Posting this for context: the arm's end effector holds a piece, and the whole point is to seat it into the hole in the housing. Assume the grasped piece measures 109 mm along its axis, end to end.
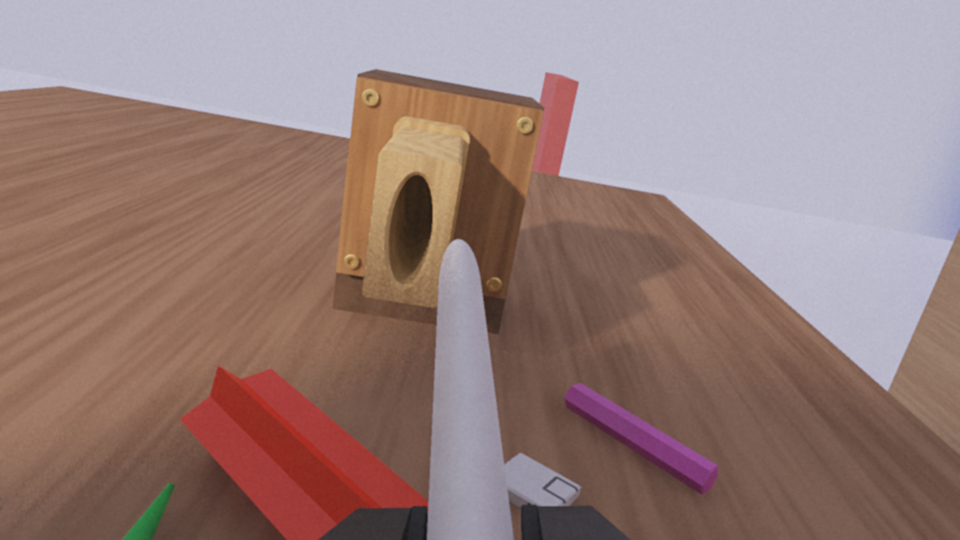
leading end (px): [460, 297]
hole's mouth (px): [410, 232]
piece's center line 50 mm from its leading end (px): [464, 401]
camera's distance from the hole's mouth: 17.4 cm
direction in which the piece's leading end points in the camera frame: [-0.05, -0.35, 0.94]
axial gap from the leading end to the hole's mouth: 15.7 mm
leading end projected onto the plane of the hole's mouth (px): [461, 276]
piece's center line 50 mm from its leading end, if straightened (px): [456, 400]
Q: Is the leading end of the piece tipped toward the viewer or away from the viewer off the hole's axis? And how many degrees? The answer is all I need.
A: 0 degrees
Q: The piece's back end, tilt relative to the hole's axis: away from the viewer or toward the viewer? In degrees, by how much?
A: 0 degrees
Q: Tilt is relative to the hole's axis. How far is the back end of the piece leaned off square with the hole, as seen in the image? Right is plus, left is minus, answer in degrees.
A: 2°
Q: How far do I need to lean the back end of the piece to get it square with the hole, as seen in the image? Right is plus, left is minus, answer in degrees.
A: -2°
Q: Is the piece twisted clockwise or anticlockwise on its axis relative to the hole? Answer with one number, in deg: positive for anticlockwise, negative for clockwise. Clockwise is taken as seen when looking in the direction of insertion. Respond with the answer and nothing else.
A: 11
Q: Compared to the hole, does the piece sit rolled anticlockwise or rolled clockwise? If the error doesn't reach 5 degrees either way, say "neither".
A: anticlockwise
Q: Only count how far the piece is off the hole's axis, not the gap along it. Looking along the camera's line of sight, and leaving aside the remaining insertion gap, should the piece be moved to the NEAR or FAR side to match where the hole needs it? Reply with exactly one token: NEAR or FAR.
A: NEAR
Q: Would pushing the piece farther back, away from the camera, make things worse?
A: Yes
